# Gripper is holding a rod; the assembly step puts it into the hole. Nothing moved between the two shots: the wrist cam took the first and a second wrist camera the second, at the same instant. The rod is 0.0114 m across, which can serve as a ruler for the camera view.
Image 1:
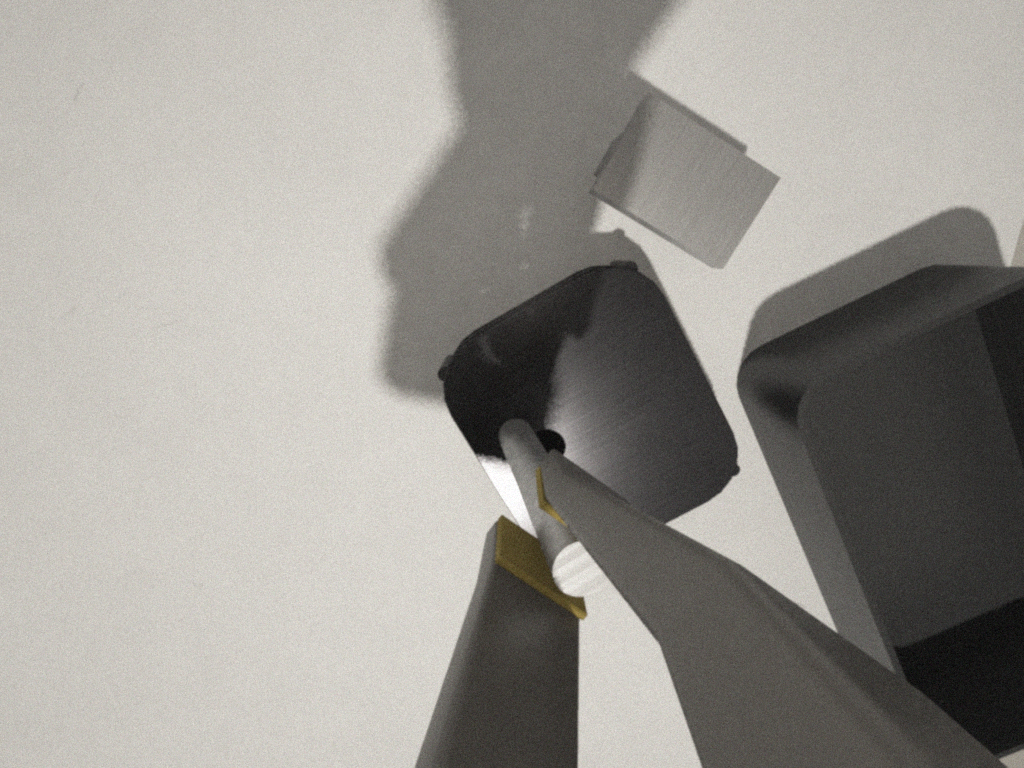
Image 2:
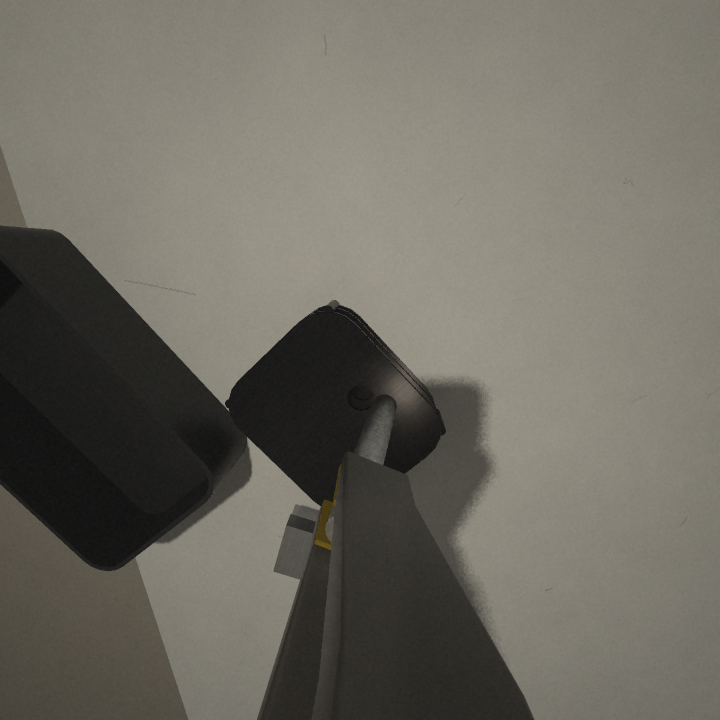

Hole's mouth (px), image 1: (546, 447)
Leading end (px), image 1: (515, 435)
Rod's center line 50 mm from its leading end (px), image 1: (545, 494)
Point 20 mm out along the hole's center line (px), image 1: (552, 469)
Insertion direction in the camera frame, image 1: [-0.02, -0.22, 0.97]
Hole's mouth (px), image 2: (360, 398)
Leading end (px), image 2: (384, 405)
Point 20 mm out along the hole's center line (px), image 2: (357, 414)
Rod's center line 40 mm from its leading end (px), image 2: (371, 448)
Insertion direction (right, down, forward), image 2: [0.09, -0.25, 0.96]
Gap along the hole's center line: 2.3 mm
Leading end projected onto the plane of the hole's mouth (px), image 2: (384, 403)
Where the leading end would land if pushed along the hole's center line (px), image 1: (515, 433)
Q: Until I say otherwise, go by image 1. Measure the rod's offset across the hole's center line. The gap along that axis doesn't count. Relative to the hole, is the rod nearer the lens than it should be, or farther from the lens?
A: Nearer
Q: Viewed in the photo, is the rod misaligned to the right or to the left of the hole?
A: Left
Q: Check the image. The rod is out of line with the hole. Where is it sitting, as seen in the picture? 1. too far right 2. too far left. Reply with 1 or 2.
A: 2
